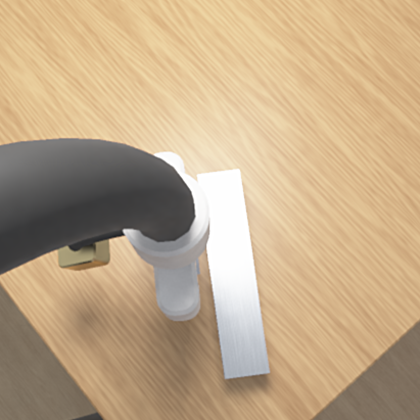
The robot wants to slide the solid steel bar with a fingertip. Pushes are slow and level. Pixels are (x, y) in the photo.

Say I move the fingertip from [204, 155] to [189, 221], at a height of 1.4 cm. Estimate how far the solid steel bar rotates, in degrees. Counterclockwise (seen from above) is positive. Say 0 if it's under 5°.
11
